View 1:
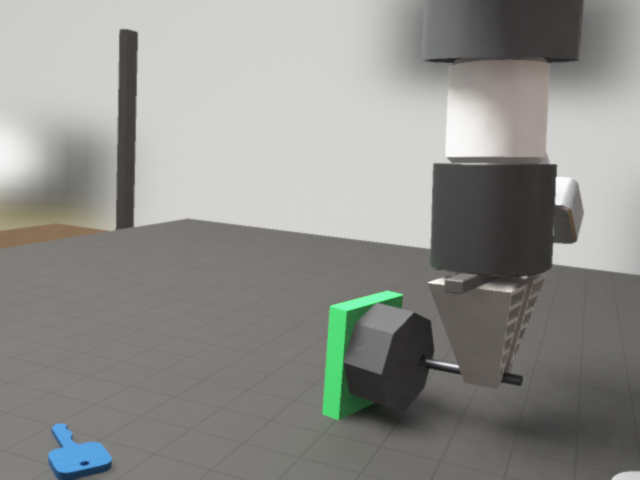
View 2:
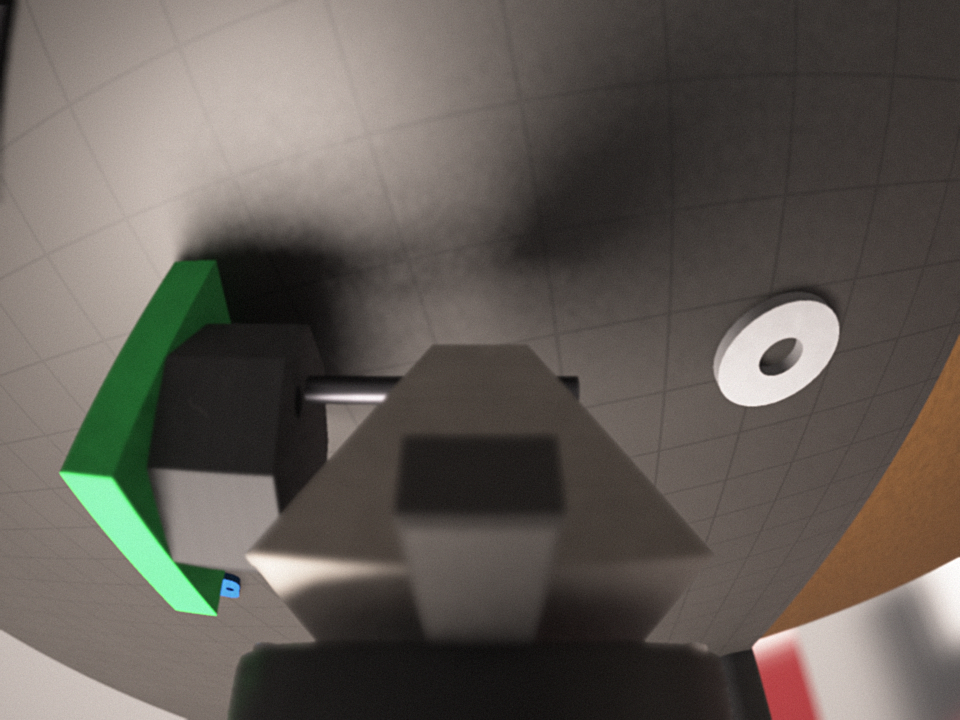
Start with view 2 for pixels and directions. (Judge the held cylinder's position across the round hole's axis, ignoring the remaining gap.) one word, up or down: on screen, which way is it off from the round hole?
up
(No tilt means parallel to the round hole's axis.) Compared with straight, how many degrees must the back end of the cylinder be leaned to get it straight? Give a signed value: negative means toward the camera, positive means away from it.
+6°
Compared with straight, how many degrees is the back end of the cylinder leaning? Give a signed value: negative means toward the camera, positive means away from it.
-6°
